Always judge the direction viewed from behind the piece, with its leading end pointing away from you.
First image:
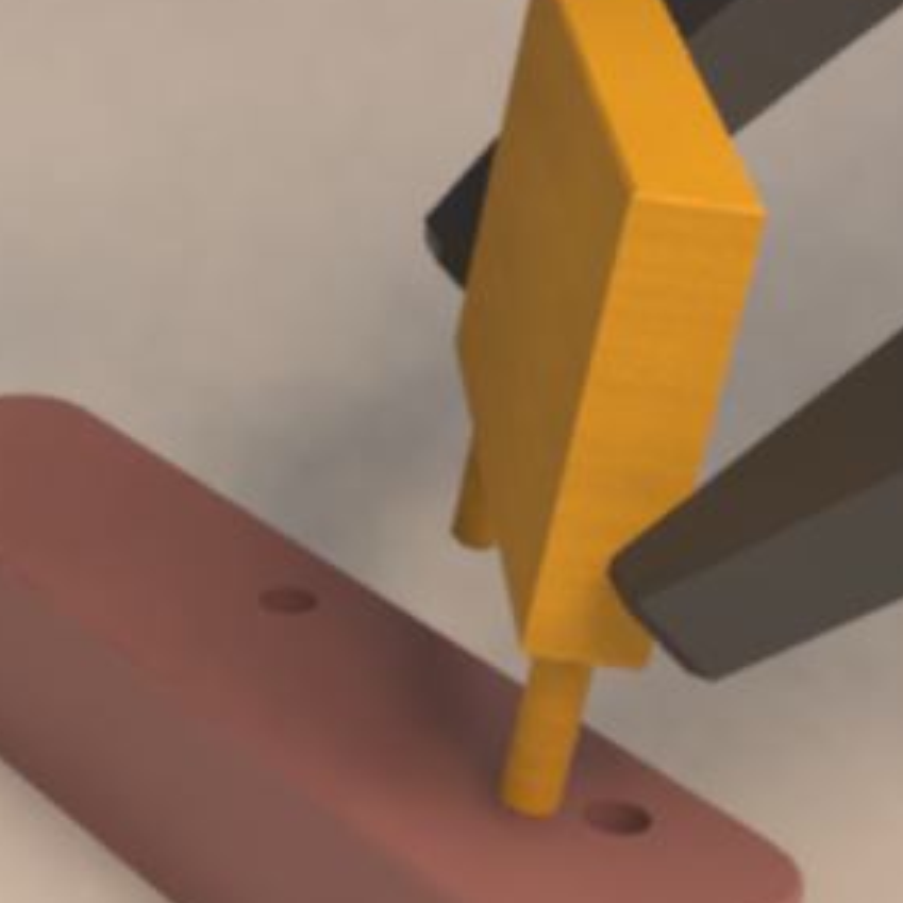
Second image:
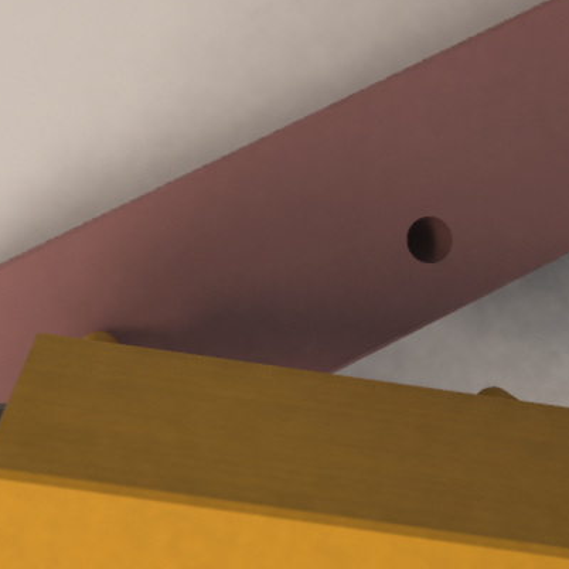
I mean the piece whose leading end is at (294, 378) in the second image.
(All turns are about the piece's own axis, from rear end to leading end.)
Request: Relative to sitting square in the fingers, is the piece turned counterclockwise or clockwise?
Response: clockwise
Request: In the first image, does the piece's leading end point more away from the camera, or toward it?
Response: away
